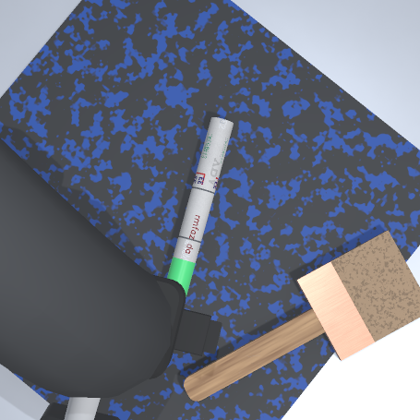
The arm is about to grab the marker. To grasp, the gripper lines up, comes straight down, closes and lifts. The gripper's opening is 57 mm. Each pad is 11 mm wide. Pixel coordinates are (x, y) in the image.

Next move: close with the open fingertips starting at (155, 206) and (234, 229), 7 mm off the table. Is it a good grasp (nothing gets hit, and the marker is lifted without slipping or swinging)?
Yes
